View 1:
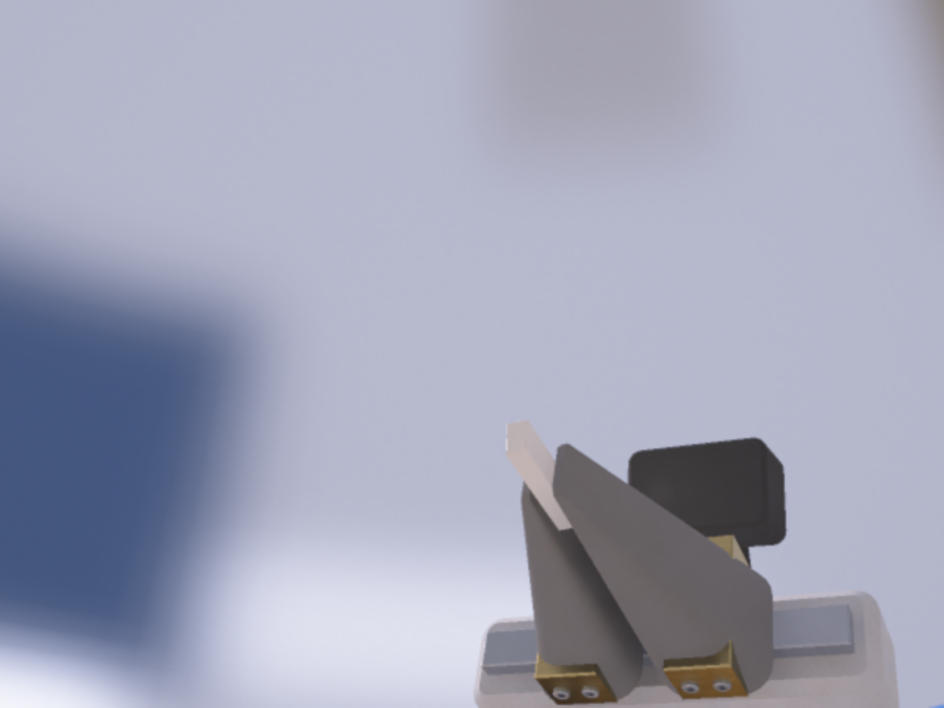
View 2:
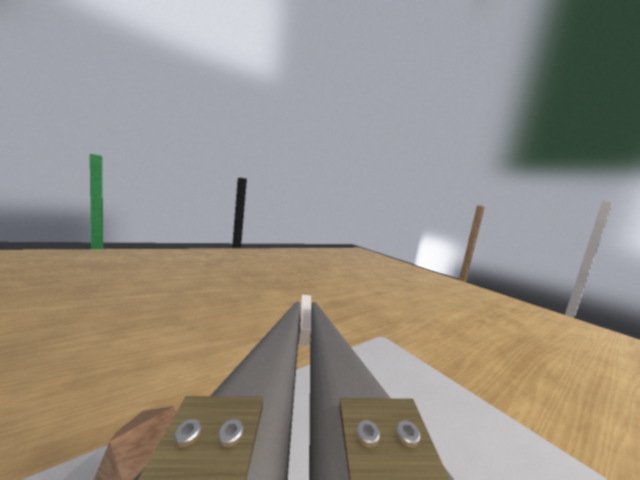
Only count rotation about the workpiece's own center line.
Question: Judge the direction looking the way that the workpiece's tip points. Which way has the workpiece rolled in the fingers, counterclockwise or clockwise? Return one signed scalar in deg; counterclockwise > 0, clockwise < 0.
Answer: -5.0

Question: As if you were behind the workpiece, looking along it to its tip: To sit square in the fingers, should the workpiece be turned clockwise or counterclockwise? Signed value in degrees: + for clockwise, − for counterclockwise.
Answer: -5.0

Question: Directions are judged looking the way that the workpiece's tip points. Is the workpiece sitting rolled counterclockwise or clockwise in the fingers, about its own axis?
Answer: Clockwise
